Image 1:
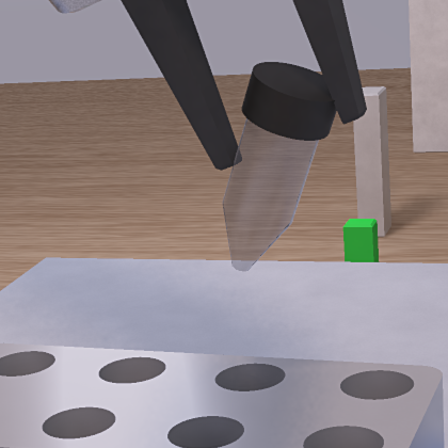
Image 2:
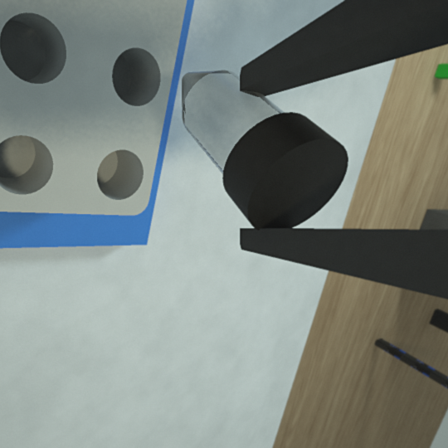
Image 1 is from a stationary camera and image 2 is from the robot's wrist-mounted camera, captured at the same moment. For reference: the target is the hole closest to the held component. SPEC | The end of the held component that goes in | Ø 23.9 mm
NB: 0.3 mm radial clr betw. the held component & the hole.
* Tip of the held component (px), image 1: x=240, y=266
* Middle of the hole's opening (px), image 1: x=250, y=377
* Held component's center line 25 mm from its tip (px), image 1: x=260, y=201
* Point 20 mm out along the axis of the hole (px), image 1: x=245, y=323
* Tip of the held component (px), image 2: x=188, y=80
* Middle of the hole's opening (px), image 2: x=137, y=77
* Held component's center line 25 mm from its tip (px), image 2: x=220, y=111
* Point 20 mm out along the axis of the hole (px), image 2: x=160, y=79
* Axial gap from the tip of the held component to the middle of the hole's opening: 40.4 mm
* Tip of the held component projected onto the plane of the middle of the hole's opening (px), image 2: x=137, y=77
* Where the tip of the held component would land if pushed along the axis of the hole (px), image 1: x=249, y=377
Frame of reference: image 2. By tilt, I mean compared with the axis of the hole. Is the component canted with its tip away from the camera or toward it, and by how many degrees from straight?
Tip away from the camera, 8°
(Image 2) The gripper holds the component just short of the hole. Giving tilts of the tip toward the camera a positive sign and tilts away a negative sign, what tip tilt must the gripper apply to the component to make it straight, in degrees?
+8°
